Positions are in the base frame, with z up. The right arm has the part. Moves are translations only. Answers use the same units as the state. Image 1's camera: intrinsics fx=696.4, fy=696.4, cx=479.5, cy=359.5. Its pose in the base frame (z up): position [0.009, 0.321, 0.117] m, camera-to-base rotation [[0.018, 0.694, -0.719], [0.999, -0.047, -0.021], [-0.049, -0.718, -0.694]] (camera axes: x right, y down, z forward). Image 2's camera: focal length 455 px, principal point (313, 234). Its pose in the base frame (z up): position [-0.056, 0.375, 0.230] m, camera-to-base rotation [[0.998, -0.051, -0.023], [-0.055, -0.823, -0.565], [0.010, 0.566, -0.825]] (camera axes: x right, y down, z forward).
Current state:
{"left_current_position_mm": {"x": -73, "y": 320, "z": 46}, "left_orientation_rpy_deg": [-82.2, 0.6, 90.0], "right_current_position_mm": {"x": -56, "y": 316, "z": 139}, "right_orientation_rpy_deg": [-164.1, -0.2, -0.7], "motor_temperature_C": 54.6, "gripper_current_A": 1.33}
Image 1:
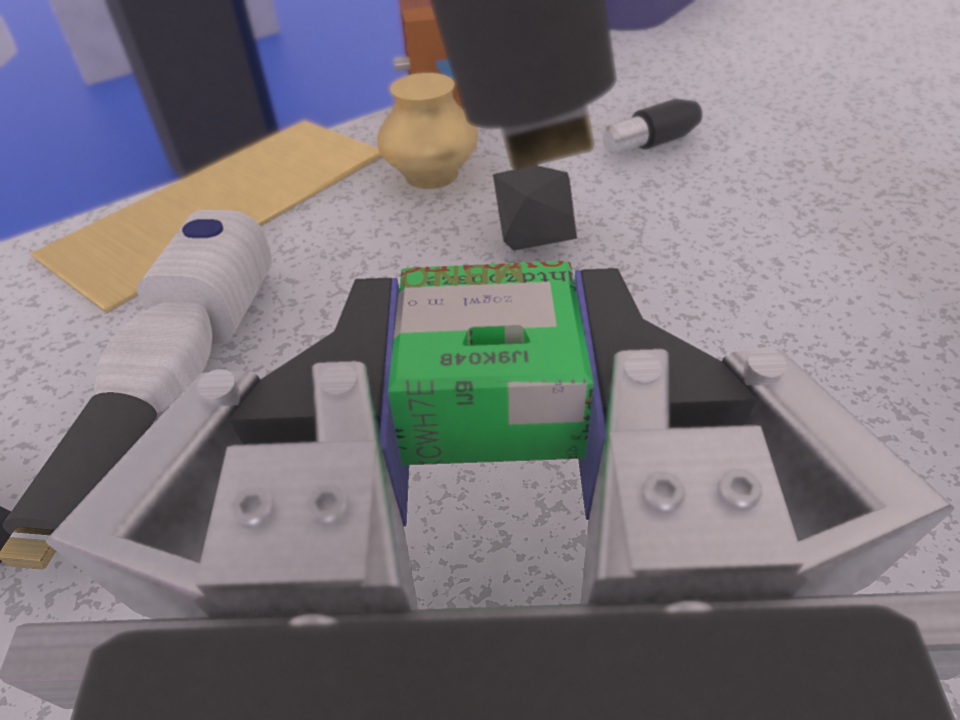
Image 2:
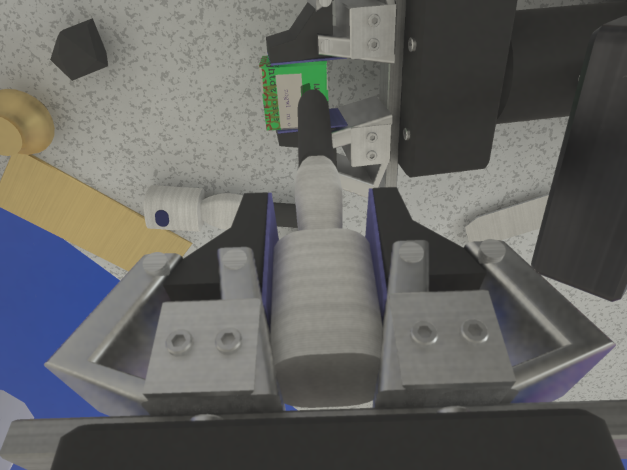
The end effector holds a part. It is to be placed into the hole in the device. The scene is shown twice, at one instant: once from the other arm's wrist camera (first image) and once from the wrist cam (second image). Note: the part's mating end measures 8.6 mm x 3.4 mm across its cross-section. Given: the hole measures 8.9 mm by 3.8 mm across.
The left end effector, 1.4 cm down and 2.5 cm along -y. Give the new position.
{"x": -73, "y": 295, "z": 32}

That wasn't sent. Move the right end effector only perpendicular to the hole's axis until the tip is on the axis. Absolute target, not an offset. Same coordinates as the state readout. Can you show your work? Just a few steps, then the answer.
Now at {"x": -56, "y": 316, "z": 139}
Move by {"x": -3, "y": -6, "z": 0}
x: -56 - 3 = -59
y: 316 - 6 = 310
z: 139 + 0 = 139
=> {"x": -59, "y": 310, "z": 139}
